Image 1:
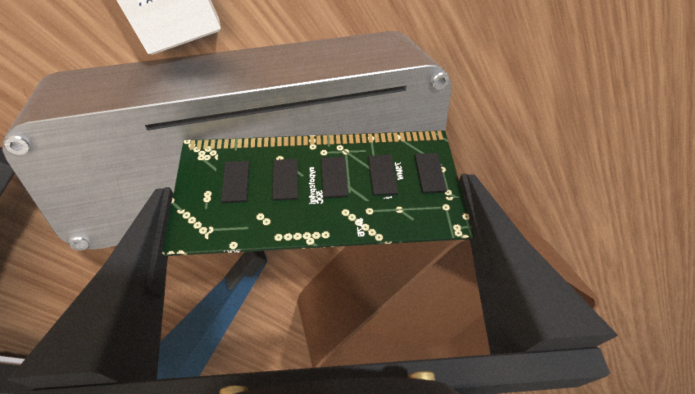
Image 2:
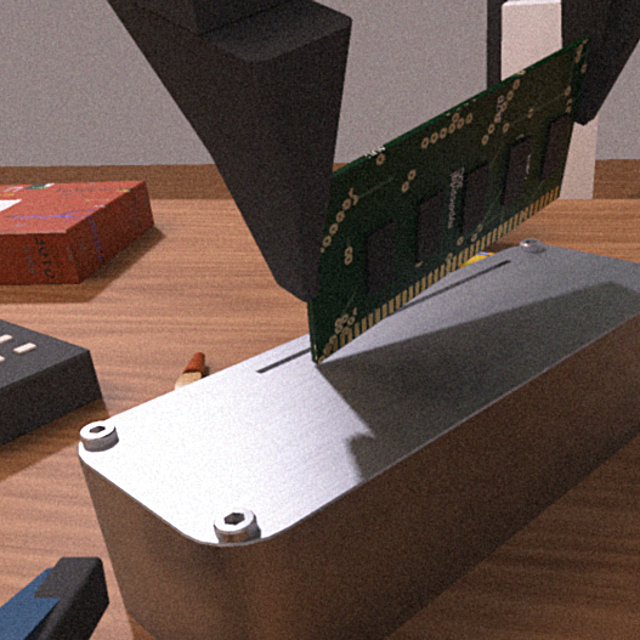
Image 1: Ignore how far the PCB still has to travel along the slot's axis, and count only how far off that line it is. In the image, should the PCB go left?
Yes
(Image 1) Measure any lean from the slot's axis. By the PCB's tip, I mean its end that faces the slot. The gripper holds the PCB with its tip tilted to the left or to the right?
The tip is tilted to the right.
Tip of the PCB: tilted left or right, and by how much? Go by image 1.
Right by 15°
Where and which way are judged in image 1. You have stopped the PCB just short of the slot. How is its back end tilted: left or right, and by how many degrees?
Left, 15°
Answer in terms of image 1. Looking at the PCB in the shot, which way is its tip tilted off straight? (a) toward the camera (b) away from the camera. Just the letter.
a
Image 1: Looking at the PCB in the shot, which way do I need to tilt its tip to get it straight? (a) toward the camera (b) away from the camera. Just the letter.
b
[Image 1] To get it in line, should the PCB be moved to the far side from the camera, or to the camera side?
To the camera side, 9 mm.
